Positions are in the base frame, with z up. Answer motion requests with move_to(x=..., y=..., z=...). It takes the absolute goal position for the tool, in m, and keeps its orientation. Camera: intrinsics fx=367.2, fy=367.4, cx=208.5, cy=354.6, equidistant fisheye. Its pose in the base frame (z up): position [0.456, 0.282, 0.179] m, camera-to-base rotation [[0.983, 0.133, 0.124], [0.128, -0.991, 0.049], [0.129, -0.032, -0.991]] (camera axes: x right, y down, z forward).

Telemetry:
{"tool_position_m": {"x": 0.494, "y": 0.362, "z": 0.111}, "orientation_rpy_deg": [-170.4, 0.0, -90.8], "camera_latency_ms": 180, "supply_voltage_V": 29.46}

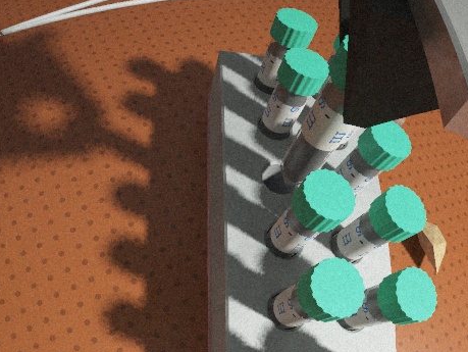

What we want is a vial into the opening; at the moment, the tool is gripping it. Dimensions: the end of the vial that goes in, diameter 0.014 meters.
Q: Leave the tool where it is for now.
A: move_to(x=0.494, y=0.362, z=0.111)
